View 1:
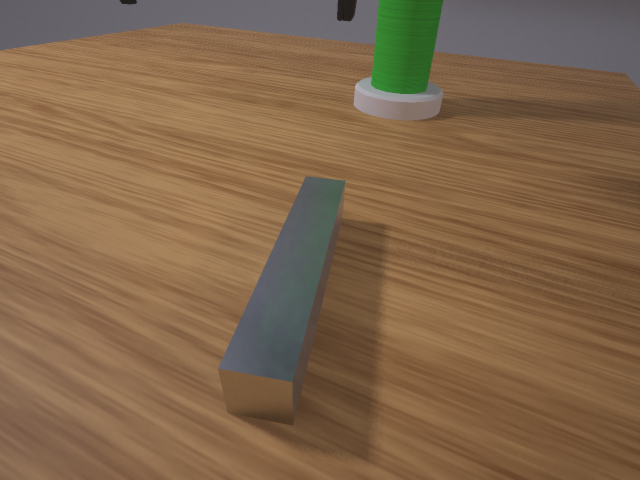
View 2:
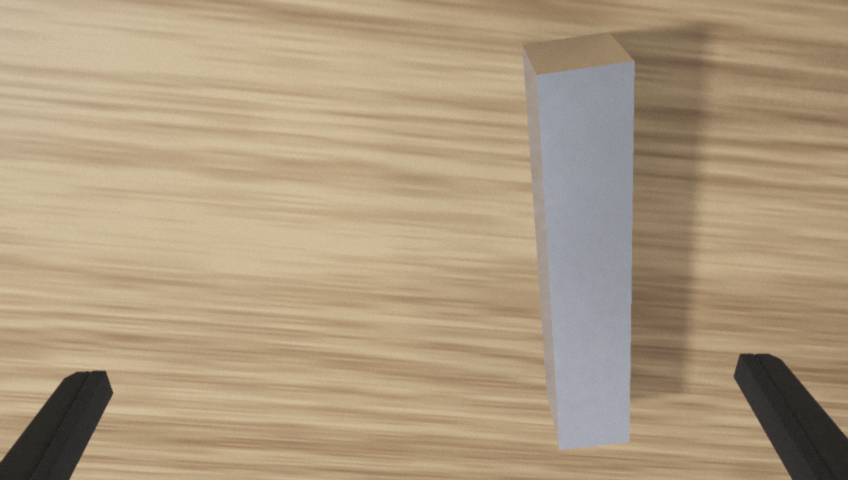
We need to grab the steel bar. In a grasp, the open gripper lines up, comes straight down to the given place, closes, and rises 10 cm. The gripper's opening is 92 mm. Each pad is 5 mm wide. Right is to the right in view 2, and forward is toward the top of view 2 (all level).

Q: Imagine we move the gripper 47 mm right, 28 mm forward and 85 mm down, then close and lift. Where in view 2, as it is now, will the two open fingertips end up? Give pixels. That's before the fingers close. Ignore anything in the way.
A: (420, 29) and (818, 20)

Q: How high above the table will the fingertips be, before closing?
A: 17 mm

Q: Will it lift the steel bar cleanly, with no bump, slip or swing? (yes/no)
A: no
